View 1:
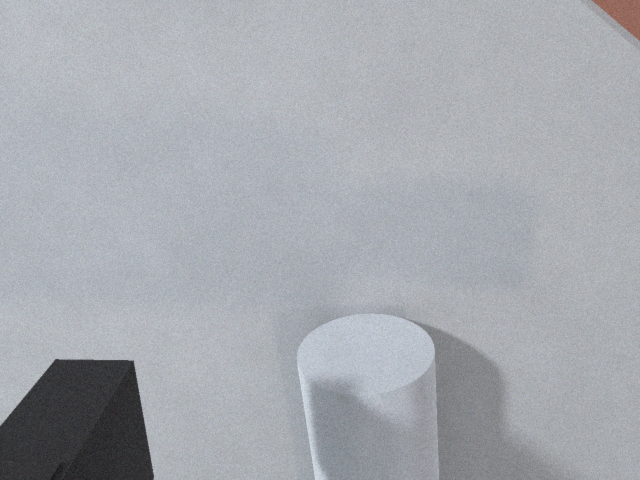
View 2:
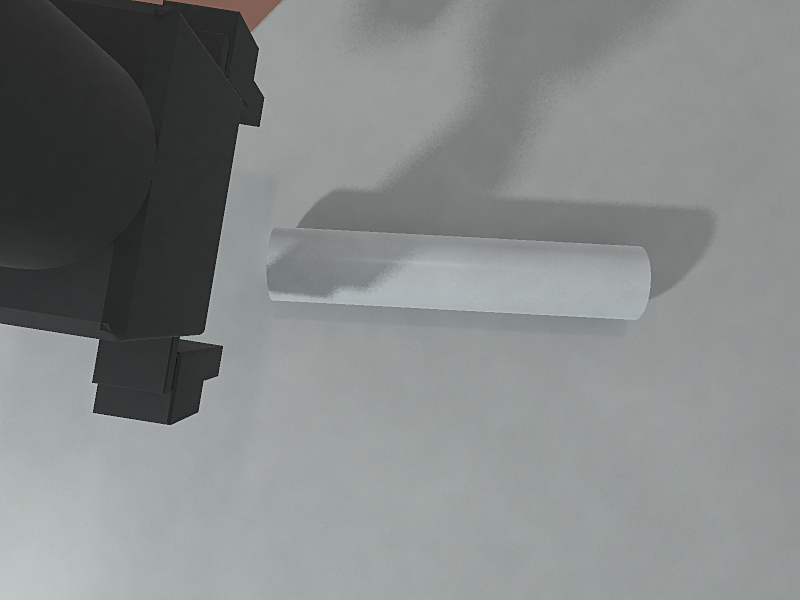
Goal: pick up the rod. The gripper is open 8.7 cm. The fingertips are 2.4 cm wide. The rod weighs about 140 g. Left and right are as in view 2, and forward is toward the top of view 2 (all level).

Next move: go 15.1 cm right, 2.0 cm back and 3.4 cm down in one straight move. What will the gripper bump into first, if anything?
Nothing
